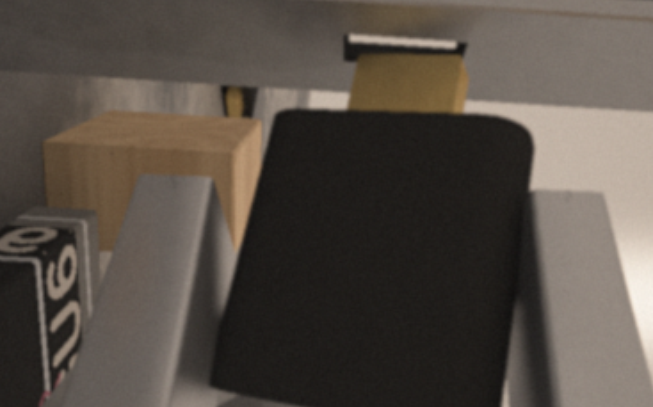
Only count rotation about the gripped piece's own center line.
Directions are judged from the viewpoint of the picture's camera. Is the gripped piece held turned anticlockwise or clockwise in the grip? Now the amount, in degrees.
Anticlockwise, 19°
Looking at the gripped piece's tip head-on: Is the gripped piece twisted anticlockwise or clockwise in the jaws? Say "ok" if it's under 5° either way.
Clockwise
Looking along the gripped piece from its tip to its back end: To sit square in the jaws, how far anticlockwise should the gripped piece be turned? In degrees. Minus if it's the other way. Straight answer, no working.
19
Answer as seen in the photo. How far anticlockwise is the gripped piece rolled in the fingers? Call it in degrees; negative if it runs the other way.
19
